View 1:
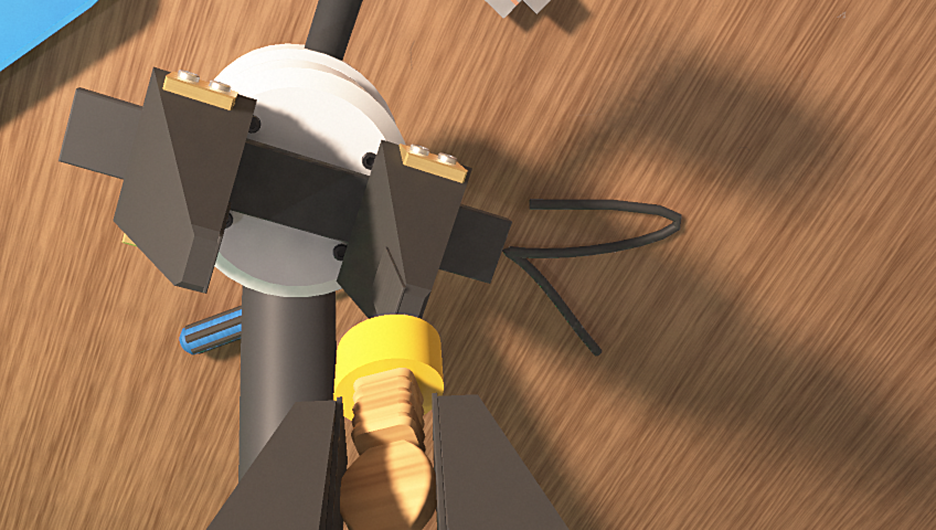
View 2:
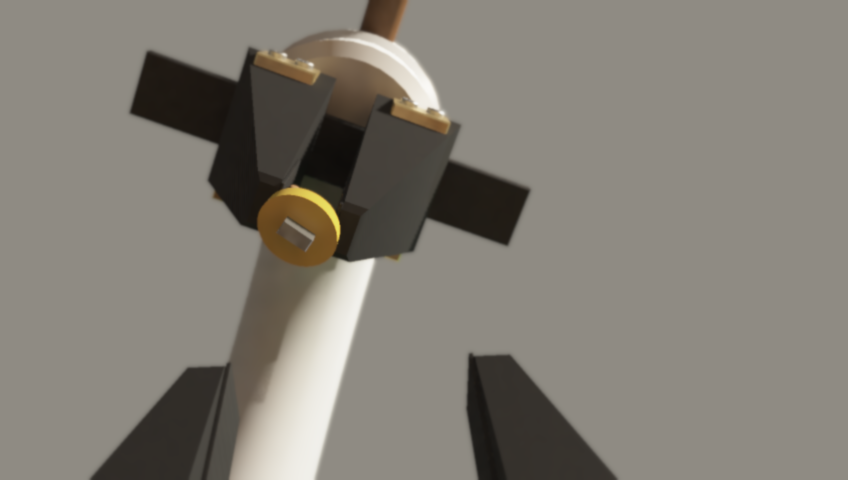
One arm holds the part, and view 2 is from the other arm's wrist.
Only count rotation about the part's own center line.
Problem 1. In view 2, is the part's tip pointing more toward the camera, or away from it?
toward
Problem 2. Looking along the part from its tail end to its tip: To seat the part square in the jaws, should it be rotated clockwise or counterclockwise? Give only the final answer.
clockwise
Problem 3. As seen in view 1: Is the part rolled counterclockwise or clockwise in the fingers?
counterclockwise
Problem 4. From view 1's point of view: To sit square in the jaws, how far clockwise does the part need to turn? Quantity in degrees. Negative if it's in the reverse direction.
15
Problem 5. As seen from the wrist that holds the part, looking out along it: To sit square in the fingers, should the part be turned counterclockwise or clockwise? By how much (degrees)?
15° clockwise
